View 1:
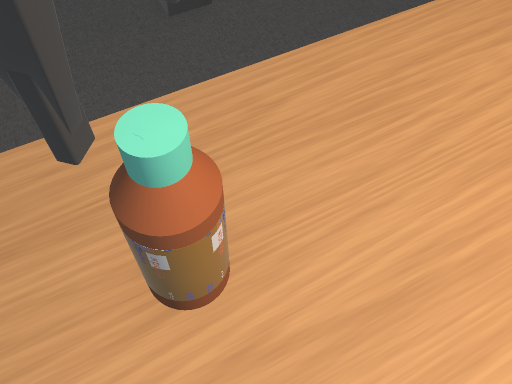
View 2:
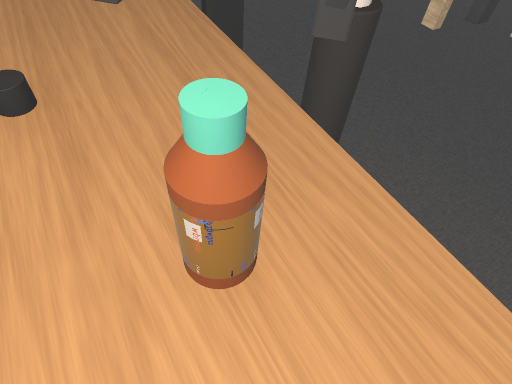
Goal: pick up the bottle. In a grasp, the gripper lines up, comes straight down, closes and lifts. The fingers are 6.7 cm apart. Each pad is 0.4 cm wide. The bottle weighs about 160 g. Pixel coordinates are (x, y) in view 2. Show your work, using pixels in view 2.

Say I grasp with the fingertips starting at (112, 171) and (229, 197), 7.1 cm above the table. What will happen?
Way in: a finger hits the bottle at (228, 111).
Answer: A finger hits the bottle on the way in.
